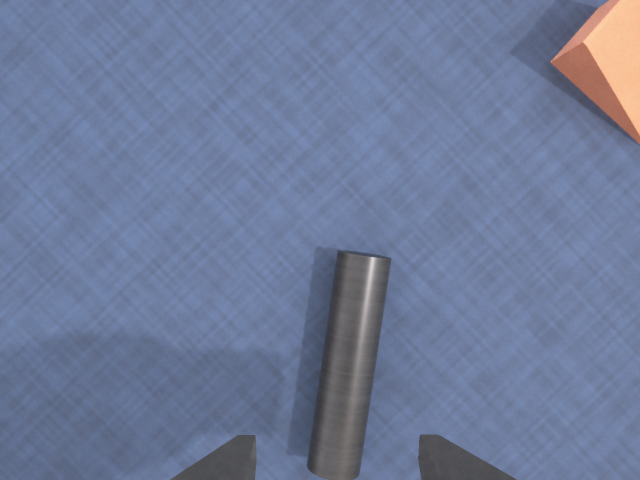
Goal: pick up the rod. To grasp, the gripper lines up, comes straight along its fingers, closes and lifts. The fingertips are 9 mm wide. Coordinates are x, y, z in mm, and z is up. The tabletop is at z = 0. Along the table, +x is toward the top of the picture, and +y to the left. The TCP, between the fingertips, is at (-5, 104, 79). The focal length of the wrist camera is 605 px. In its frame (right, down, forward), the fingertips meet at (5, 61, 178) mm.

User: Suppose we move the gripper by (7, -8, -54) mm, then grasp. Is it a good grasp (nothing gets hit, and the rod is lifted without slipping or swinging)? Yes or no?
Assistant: No

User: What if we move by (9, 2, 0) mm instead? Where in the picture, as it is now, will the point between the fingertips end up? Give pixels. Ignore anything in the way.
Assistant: (331, 418)

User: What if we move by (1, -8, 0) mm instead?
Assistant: (364, 444)

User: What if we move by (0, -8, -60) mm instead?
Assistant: (351, 387)

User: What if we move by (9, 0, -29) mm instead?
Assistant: (334, 387)
